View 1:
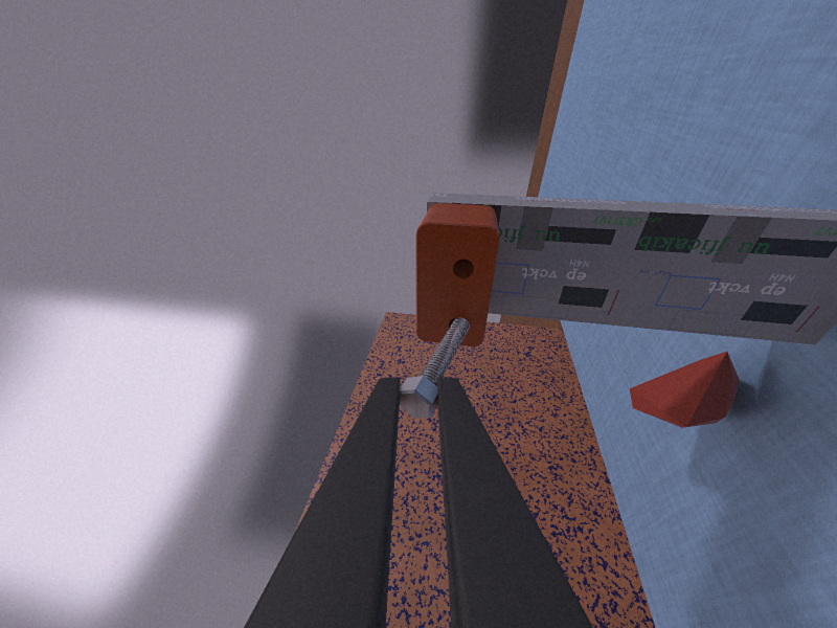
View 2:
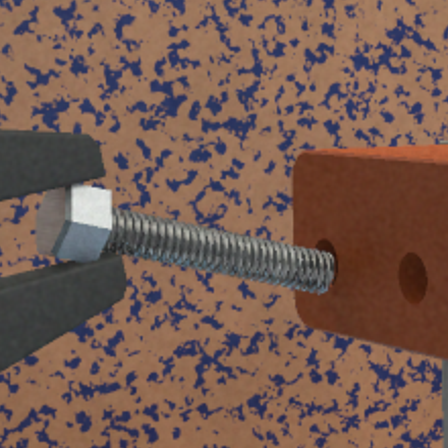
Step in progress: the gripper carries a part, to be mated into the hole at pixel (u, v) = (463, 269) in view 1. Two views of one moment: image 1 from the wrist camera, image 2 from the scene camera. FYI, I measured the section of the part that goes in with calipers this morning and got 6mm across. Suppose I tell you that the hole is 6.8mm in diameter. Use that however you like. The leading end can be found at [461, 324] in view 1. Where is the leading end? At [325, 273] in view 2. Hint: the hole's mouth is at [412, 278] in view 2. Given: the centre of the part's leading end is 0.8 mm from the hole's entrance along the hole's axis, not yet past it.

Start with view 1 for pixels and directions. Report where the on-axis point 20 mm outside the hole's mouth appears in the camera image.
[459, 300]
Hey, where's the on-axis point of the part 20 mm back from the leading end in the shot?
[441, 358]
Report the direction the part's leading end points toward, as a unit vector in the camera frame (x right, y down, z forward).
[0.41, -0.49, 0.77]
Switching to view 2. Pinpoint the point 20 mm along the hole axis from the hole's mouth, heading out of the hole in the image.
[273, 291]
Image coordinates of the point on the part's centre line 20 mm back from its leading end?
[194, 246]
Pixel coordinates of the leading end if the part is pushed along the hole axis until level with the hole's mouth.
[330, 272]
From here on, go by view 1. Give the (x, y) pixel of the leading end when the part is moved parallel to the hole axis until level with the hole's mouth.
[461, 322]
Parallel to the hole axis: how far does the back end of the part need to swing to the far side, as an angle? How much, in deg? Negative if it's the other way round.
0
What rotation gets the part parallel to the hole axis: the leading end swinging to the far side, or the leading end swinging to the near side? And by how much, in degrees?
0 deg
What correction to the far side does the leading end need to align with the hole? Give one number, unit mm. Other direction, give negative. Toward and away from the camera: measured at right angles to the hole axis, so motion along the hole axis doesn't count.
-21
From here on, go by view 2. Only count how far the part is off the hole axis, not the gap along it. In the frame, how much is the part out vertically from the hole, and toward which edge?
2 mm, toward the top edge
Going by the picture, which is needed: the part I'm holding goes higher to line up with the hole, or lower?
lower
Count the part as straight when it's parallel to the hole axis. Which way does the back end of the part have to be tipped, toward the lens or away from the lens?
Away from the lens
